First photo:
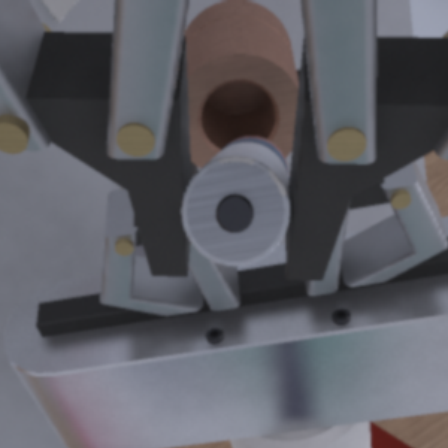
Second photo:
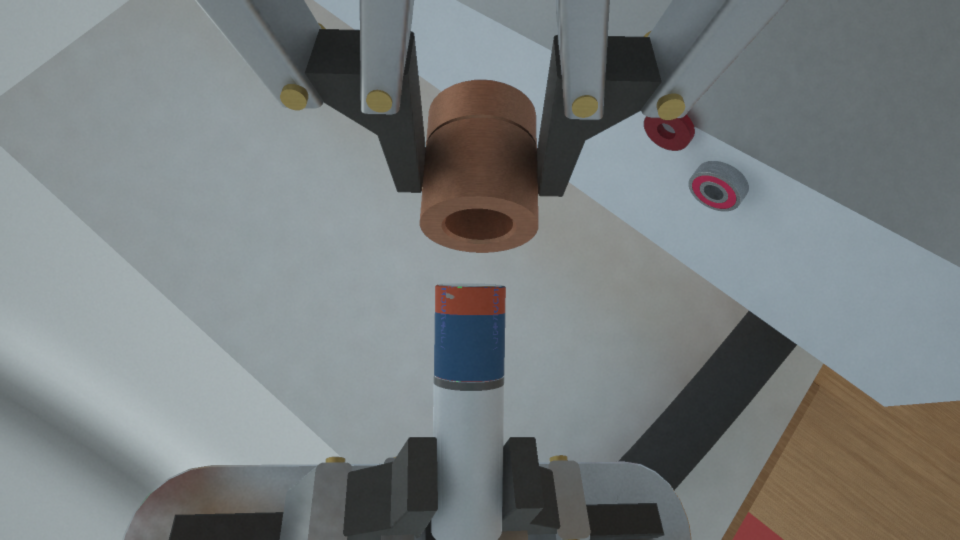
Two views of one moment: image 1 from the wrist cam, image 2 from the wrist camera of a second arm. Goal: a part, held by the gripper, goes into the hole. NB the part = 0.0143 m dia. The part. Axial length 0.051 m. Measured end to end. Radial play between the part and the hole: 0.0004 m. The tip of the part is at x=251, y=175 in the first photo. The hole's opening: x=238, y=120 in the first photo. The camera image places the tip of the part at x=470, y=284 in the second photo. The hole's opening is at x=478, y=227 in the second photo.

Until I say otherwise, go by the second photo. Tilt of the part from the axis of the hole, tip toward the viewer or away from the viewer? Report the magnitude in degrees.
24.0° toward

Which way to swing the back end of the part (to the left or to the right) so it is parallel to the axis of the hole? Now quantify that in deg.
0.9° left

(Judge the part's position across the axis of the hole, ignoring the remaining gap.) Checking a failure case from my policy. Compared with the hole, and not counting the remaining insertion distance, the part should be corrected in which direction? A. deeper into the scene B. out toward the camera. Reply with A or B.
A

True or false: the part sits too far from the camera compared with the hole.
False

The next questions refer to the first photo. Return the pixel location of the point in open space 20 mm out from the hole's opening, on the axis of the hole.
x=241, y=169

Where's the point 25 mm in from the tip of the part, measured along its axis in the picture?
x=244, y=190

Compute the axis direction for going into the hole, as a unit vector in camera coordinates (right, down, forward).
[0.01, -0.71, 0.71]

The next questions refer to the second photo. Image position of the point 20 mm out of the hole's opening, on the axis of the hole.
x=476, y=313

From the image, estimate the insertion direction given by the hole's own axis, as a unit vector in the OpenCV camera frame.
[0.03, -0.92, 0.40]

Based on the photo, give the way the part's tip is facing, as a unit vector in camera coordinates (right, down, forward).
[0.02, -1.00, -0.01]

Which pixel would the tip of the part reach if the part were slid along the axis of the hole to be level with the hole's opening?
x=472, y=218

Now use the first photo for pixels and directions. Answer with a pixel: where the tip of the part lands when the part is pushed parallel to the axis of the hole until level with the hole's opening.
x=248, y=138
